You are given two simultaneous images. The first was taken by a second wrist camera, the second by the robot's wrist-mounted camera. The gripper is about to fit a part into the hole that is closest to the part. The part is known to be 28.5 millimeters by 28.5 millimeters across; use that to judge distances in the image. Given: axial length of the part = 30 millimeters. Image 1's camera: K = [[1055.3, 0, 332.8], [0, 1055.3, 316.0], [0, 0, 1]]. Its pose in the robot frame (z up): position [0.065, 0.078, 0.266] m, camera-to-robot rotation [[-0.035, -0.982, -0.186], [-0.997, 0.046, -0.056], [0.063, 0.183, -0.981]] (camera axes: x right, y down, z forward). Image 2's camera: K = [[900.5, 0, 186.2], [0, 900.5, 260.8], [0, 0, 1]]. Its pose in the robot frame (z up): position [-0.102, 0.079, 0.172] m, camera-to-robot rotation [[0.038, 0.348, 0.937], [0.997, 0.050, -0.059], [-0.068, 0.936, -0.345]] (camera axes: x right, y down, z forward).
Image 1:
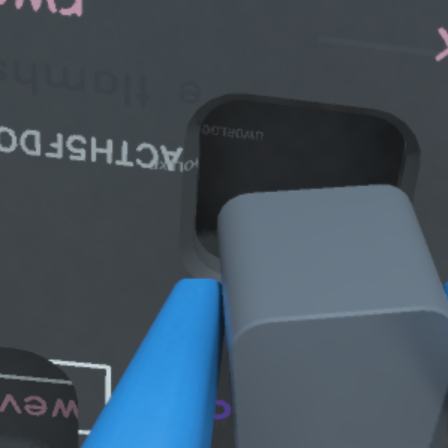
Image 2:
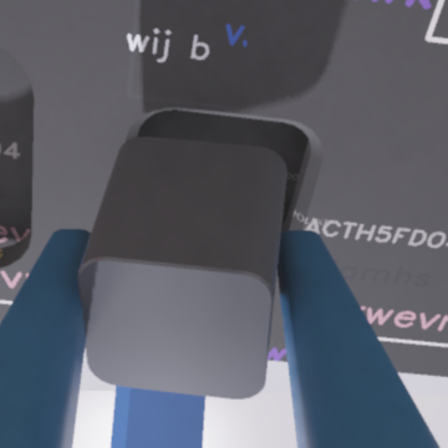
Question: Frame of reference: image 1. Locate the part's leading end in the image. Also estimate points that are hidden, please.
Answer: (315, 269)
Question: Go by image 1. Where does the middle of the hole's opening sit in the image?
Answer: (296, 206)
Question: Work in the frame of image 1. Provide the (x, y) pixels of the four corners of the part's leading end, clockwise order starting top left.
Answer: (214, 194), (413, 181), (404, 336), (226, 351)
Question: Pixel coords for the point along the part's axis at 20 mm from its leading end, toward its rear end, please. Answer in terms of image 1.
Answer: (333, 352)
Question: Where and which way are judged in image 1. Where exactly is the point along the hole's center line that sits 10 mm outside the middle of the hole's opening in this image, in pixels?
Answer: (294, 240)
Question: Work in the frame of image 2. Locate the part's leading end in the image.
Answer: (200, 207)
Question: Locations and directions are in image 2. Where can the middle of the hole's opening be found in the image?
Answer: (216, 192)
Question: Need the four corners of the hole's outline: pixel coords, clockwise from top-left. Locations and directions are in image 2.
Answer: (140, 112), (319, 132), (282, 261), (124, 245)
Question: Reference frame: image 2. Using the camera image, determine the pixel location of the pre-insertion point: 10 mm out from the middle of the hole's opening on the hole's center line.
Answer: (217, 227)
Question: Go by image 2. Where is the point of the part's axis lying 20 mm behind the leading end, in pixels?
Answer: (184, 287)
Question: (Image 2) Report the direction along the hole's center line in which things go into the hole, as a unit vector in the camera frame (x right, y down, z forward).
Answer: [0.01, -0.69, 0.72]
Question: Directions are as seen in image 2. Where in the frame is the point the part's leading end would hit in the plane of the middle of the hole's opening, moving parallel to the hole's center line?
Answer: (200, 170)
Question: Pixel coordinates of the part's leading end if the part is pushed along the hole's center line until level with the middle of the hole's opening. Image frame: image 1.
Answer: (316, 233)
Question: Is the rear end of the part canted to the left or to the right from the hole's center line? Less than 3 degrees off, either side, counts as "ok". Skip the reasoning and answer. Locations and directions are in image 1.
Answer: right
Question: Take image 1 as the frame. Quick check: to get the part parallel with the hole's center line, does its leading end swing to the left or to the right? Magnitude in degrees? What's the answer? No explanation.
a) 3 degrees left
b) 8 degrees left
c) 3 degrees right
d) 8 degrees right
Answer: d
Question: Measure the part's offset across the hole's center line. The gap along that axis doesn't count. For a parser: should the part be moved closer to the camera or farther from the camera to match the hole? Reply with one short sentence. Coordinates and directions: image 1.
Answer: It should be moved closer to the camera.
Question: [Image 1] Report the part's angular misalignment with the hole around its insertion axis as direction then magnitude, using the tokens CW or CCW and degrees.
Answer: CCW 7
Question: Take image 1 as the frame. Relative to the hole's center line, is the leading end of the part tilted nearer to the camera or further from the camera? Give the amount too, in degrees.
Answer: 0 degrees
